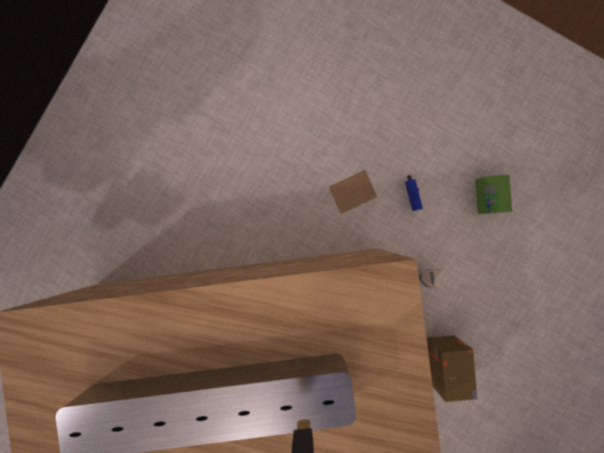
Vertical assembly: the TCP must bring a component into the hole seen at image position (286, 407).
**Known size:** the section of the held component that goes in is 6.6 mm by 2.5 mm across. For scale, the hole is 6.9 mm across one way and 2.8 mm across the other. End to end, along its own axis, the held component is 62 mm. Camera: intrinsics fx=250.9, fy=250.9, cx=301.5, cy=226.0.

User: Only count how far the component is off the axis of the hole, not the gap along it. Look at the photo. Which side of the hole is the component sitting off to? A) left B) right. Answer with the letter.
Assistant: B
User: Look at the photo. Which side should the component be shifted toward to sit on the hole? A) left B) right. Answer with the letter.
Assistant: A
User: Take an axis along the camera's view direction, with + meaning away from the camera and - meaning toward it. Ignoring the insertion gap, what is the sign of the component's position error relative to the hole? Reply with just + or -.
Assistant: -
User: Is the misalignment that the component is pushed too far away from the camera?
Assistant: No
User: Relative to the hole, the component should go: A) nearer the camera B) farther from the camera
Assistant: B
